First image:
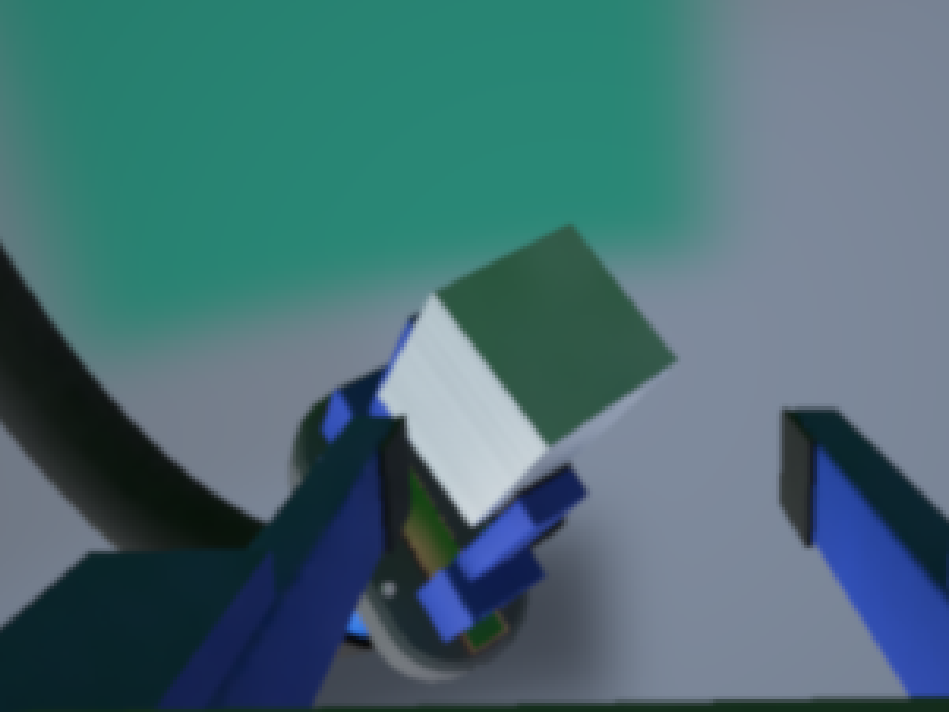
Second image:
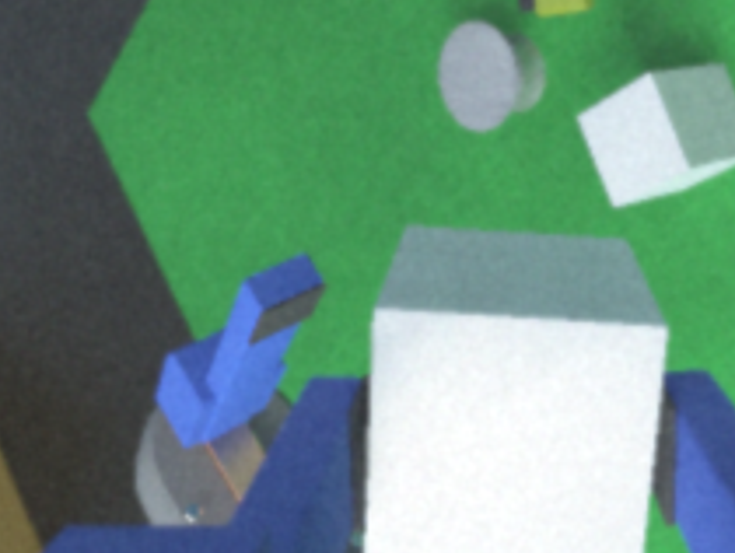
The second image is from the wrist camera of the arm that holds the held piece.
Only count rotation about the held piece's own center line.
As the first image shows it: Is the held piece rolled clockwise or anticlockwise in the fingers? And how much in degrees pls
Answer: 4° anticlockwise
